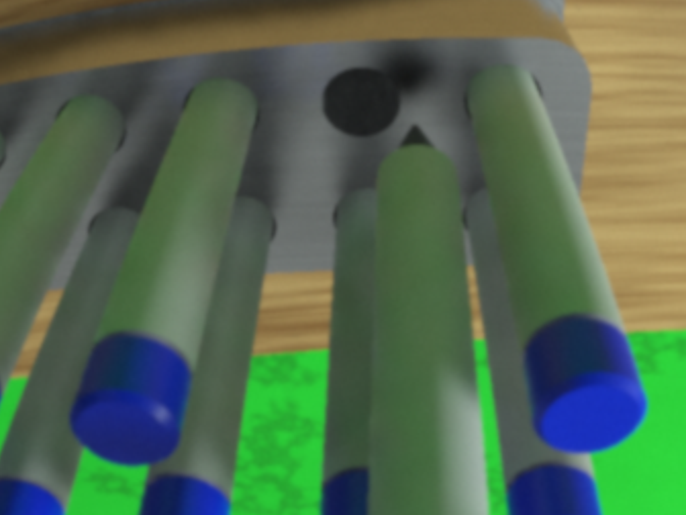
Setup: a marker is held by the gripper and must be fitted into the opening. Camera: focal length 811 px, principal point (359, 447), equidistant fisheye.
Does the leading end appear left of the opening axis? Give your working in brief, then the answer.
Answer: Leading end at (415, 127), opening at (361, 102)
Gap along the axis ≈ 6.9 mm
Pushed straight in, it lands at (413, 111)
Its miss has a component of 52.1 px right
Scale that way ≈ 5.31 px/mm
Offset = 52.1 / 5.31 = 9.8 mm
Answer: No
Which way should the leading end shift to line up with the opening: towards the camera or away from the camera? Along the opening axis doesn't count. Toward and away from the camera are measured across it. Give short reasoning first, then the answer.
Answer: Leading end at (415, 127), opening at (361, 102)
Gap along the axis ≈ 6.9 mm
Pushed straight in, it lands at (413, 111)
Its miss has a component of 10.2 px away from the camera
Scale that way ≈ 4.66 px/mm
Offset = 10.2 / 4.66 = 2.2 mm
Answer: Towards
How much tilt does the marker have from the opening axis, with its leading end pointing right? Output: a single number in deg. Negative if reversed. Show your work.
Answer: Leading end at (415, 127)
50 mm back along its center line: (422, 313)
If it were straight, that would be at (430, 297)
The difference has a component of 7.5 px left
At about 7.37 px/mm, that's 7.5 / 7.37 = 1.0 mm
Its back end leans asin(1.0 / 50) = 1° that way, so its leading end points right
Answer: 1
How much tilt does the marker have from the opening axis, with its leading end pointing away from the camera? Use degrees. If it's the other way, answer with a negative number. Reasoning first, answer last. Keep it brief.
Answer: Leading end at (415, 127)
50 mm back along its center line: (422, 313)
If it were straight, that would be at (430, 297)
The difference has a component of 16.1 px away from the camera
At about 5.66 px/mm, that's 16.1 / 5.66 = 2.8 mm
Its back end leans asin(2.8 / 50) = 3° that way, so its leading end points towards the camera
Answer: -3
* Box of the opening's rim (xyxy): [321, 67, 400, 136]
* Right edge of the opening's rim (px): (400, 101)
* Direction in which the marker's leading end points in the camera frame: [0.03, -0.80, 0.60]
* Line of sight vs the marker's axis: 30 degrees
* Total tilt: 3 degrees
